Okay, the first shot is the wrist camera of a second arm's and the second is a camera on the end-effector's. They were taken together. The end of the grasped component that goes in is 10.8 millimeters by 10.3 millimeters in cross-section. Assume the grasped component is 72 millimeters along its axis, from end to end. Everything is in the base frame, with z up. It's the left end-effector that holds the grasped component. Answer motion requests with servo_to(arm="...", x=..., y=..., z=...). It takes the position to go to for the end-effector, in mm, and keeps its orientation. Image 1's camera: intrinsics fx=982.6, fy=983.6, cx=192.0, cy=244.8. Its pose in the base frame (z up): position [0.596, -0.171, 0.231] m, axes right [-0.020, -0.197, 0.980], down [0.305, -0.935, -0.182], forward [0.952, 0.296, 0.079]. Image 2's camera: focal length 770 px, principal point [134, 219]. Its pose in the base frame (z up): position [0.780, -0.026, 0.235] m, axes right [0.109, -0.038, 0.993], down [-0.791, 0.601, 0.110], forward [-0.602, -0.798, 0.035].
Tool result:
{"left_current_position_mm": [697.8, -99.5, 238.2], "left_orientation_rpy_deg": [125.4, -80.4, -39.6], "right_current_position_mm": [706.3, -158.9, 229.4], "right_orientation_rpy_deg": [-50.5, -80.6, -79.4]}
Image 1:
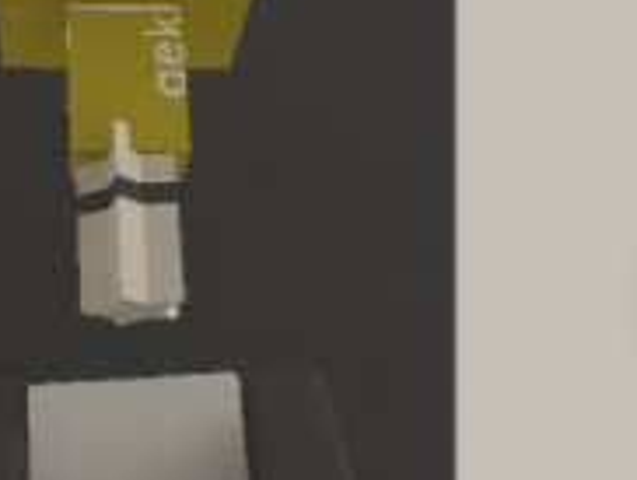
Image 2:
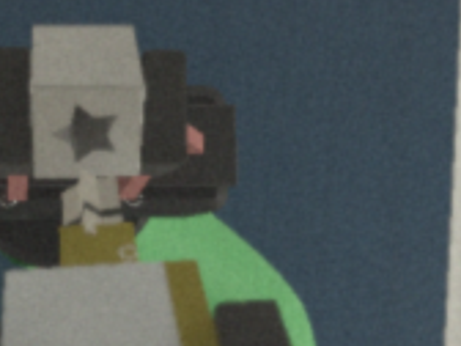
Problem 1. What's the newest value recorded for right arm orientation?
[-50.5, -80.6, -79.4]

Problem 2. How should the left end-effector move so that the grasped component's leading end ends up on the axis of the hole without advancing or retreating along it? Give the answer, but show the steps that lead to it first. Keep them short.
Now at [697.8, -99.5, 238.2]
Move by [8.2, 0.1, -1.2]
x: 697.8 + 8.2 = 706.0
y: -99.5 + 0.1 = -99.4
z: 238.2 - 1.2 = 237.0
Answer: servo_to(arm="left", x=706.0, y=-99.4, z=237.0)
